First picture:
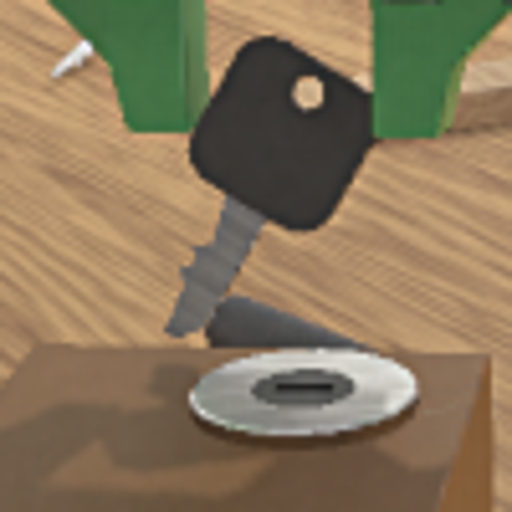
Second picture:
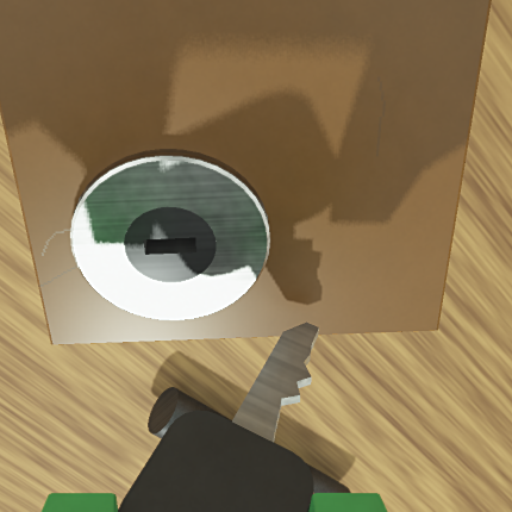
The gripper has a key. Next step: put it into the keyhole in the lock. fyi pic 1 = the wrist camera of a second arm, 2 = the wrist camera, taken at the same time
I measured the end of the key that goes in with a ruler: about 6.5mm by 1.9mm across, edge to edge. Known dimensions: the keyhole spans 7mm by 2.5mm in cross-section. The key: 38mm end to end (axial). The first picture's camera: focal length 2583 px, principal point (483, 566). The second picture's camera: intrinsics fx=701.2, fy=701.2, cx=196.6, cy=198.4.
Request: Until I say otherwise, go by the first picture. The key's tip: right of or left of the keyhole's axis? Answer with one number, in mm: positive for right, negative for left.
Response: -15
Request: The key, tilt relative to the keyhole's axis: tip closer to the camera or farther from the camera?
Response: closer
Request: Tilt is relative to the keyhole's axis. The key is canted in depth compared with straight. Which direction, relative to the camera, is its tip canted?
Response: Toward the camera
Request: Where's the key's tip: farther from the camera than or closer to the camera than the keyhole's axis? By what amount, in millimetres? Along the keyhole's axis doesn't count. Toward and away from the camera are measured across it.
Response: farther, 19 mm
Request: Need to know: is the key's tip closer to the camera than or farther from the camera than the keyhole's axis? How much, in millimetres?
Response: farther, 19 mm
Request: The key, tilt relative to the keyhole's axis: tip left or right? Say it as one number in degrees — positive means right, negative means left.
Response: -33
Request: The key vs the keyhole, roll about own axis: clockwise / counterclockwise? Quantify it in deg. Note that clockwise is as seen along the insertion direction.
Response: clockwise, 3 deg
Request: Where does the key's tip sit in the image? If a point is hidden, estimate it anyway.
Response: (172, 334)
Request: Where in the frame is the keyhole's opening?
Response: (304, 388)
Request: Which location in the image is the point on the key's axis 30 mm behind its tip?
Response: (290, 125)
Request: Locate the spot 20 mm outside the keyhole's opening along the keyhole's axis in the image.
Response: (295, 226)
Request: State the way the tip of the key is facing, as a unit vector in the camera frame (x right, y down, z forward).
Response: [-0.51, 0.83, 0.23]
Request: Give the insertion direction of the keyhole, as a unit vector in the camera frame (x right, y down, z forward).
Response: [0.02, 0.90, 0.43]
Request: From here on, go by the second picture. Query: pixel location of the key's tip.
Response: (312, 328)
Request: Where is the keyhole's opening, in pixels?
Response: (170, 245)
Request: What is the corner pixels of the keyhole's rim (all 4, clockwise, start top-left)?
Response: (143, 239), (195, 237), (196, 252), (145, 254)
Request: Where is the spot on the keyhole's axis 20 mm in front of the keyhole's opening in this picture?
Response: (162, 350)
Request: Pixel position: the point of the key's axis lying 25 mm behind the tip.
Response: (230, 479)
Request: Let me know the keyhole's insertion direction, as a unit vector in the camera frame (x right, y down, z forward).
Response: [0.01, -0.52, 0.85]
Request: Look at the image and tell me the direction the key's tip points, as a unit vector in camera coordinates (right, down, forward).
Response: [0.50, -0.63, 0.59]
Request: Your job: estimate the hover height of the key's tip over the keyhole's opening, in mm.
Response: 1 mm
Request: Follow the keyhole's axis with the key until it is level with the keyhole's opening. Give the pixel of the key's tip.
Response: (311, 324)
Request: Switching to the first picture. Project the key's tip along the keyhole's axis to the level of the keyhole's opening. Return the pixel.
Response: (172, 340)
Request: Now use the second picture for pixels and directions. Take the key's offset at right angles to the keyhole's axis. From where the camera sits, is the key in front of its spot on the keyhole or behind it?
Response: behind
